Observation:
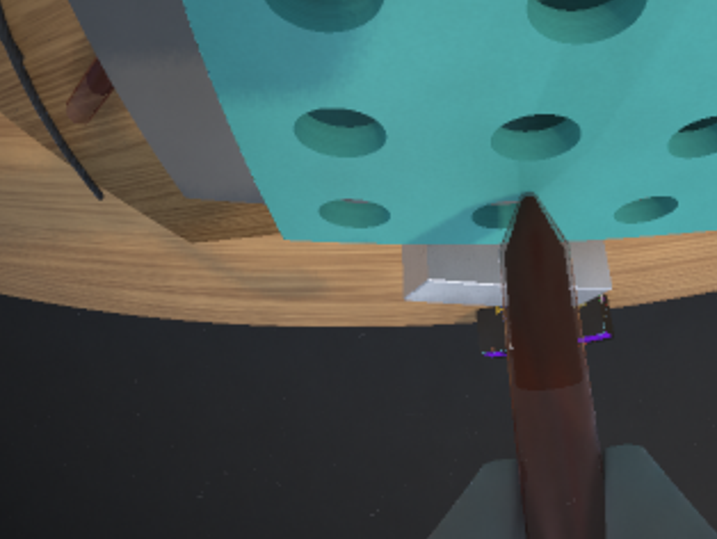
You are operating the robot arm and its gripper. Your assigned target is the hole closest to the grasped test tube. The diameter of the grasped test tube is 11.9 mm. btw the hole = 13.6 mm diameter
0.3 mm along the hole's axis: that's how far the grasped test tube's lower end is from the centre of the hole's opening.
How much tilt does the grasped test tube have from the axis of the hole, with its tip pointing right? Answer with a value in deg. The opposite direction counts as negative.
1

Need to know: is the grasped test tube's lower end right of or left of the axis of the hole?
Right

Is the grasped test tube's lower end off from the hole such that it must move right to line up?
No

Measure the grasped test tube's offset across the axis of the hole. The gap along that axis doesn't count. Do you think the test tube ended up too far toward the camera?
Yes

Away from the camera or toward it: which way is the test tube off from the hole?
toward

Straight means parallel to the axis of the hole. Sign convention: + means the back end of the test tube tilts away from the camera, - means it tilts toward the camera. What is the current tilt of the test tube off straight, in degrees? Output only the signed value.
-6

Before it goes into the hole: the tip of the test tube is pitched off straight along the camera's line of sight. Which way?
Away from the lens
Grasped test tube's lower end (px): (528, 196)
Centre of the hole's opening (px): (506, 215)
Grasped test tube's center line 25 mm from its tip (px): (543, 330)
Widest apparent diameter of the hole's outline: 71 px
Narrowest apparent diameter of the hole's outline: 27 px
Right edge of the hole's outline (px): (542, 212)
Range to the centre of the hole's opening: 11.0 cm
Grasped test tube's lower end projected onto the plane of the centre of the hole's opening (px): (528, 194)
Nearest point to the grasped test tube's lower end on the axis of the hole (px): (506, 217)
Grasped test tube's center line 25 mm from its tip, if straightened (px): (546, 334)
